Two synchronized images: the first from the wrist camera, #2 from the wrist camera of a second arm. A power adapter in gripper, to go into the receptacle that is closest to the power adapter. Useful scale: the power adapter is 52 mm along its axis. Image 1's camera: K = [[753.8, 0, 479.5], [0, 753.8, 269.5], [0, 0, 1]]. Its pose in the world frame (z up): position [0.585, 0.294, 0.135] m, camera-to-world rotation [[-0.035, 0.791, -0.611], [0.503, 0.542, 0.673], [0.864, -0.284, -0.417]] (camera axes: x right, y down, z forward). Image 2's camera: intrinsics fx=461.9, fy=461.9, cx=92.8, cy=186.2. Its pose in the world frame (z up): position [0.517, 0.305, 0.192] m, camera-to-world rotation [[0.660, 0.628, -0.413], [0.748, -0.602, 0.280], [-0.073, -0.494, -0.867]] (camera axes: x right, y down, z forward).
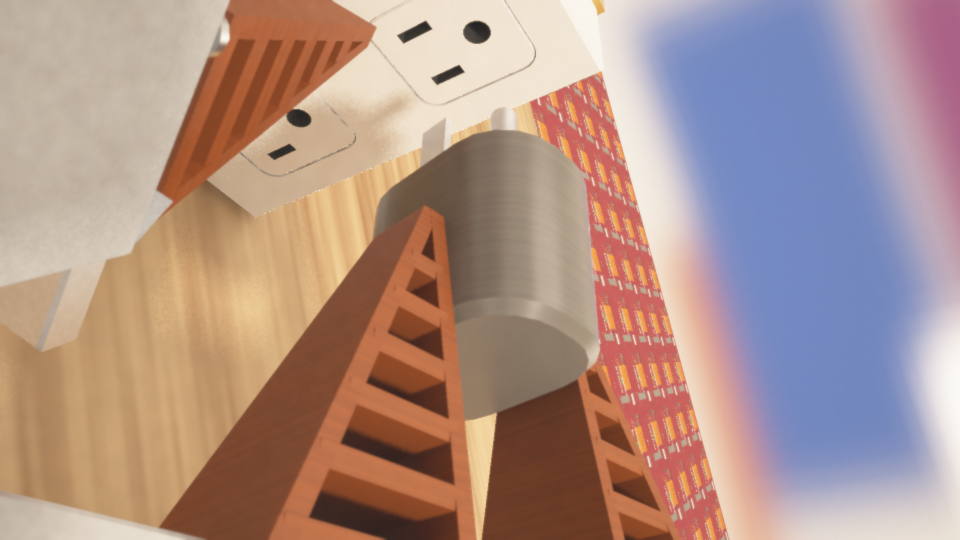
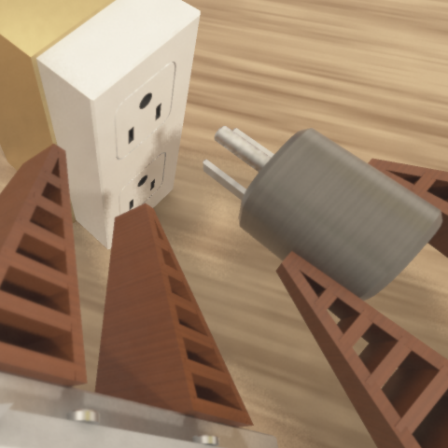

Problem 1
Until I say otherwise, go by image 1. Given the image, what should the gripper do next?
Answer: Turn the power adapter 13° clockwise, as seen from its tail end. Move the power adapter 6.1 mm to the left. Then guide it straight in.

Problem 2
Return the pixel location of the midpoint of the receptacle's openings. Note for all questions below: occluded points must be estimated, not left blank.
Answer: (452, 44)

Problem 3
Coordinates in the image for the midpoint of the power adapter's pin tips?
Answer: (480, 131)

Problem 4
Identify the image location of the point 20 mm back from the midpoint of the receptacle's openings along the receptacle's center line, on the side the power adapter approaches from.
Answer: (449, 111)

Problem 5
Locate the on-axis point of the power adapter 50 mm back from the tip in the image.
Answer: (473, 364)

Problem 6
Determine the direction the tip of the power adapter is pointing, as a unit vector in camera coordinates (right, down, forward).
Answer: [0.02, -0.80, 0.59]

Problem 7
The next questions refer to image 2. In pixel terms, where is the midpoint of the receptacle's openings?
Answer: (145, 113)

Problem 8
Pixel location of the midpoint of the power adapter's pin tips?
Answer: (218, 141)

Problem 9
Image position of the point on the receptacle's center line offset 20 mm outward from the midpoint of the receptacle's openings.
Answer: (195, 150)

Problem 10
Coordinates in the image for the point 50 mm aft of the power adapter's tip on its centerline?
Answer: (384, 261)

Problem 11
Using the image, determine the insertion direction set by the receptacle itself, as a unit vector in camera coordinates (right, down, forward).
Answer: [-0.69, -0.60, 0.40]

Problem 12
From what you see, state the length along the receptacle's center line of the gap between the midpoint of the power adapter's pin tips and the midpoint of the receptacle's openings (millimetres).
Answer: 24.5 mm

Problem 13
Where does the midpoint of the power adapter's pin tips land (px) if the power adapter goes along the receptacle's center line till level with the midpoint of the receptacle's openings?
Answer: (153, 96)

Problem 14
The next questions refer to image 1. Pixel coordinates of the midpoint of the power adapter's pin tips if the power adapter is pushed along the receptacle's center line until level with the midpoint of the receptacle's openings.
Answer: (481, 47)
